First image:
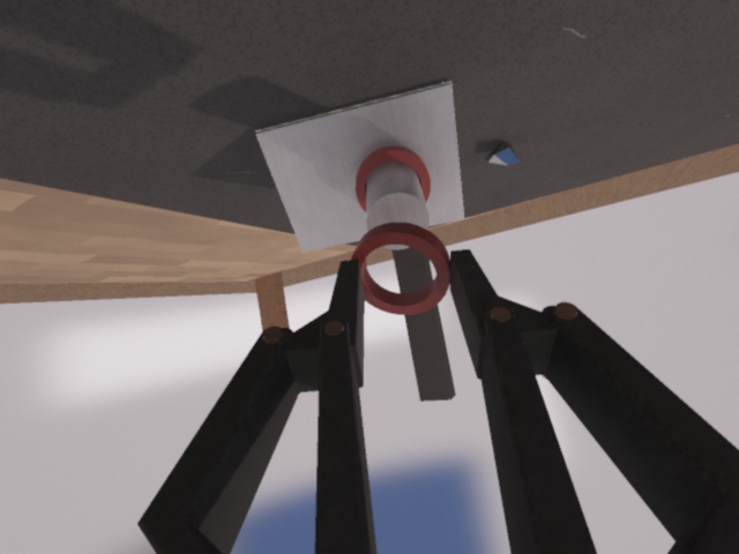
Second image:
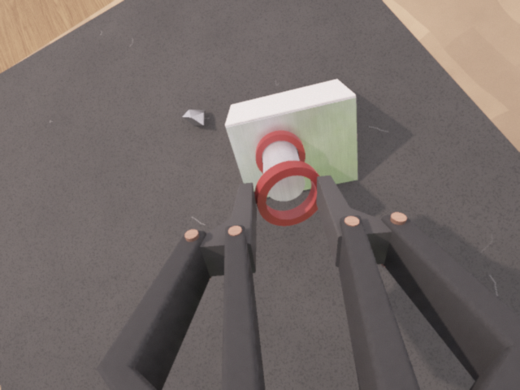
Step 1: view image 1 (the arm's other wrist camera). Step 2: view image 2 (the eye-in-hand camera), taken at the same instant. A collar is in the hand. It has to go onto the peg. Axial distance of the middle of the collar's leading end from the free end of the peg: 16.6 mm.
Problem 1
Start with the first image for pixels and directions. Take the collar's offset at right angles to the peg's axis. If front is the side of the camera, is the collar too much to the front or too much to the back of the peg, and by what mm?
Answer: Too much to the back, 7 mm.
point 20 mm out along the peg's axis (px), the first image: x=402, y=251
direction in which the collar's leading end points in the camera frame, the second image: [-0.22, -0.55, 0.81]
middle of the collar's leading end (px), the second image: x=287, y=190
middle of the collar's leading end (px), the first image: x=401, y=264
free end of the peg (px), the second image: x=284, y=184
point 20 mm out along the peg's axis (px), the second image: x=287, y=206
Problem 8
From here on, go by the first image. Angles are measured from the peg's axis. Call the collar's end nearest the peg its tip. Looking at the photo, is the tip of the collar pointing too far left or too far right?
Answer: It's pointing too far right.
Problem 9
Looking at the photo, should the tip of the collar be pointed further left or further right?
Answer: It should be pointed further left.
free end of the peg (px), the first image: x=397, y=222
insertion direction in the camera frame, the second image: [0.00, -0.57, 0.82]
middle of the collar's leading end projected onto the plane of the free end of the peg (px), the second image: x=284, y=173
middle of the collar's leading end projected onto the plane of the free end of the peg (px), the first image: x=398, y=240
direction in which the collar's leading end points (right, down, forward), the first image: [0.21, -0.58, 0.79]
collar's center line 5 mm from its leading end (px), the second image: x=290, y=196
